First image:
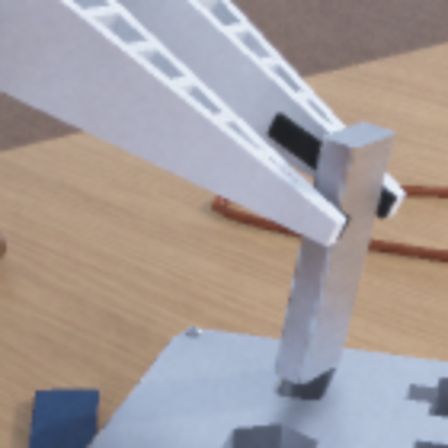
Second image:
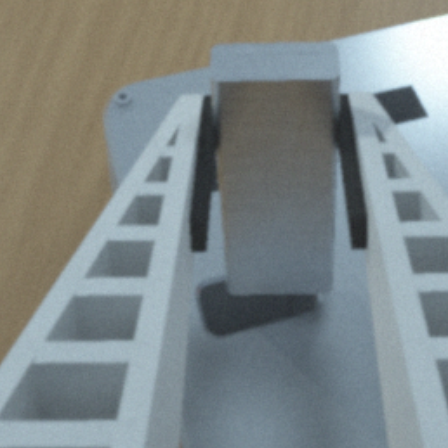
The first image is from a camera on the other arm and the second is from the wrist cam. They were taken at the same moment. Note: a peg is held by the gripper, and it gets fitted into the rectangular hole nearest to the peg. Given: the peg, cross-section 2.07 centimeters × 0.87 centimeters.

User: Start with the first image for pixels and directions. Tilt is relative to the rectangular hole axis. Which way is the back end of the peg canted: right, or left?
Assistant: It's canted right.
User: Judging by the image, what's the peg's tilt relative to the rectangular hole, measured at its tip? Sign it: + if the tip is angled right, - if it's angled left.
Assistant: -8°
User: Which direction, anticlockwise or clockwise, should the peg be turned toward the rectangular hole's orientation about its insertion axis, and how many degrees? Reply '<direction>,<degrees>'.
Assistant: anticlockwise,17
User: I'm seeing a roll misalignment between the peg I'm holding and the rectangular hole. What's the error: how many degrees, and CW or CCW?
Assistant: 17° CW
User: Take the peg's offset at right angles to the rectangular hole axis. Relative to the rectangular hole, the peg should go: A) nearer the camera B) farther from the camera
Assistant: B
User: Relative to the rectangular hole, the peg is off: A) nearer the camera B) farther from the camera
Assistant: A
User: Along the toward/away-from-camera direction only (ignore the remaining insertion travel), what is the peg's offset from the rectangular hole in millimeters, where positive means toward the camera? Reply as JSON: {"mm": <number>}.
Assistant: {"mm": 4.4}
